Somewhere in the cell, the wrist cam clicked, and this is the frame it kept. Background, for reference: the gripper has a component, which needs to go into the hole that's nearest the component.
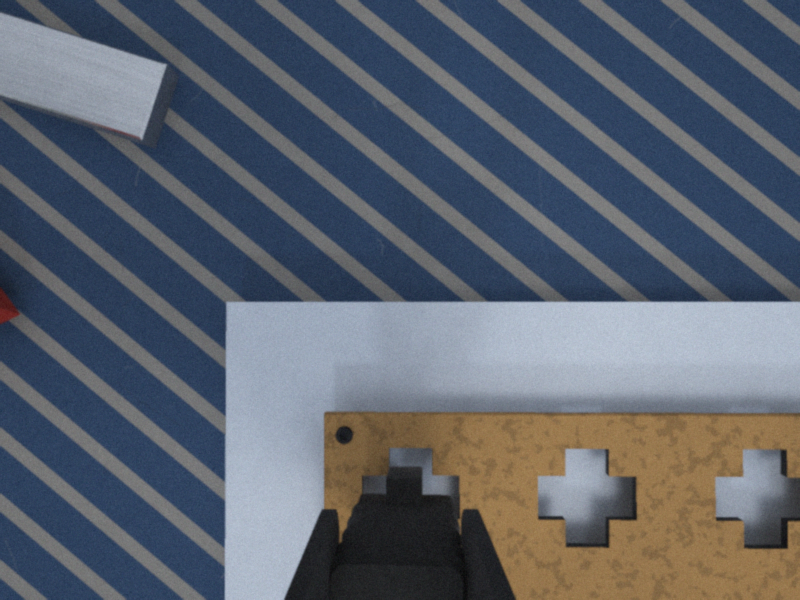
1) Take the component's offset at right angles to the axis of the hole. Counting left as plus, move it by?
-1.2 mm
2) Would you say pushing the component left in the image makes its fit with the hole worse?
Yes
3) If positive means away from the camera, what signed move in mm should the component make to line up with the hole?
-1.8 mm
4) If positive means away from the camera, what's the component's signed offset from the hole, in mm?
+1.8 mm
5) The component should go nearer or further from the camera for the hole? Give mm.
Nearer, 1.8 mm.
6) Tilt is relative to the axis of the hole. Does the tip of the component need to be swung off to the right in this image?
No.
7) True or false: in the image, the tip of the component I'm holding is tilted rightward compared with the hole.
True
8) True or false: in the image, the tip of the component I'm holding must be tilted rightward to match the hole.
False
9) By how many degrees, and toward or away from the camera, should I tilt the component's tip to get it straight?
2 degrees, toward the camera.
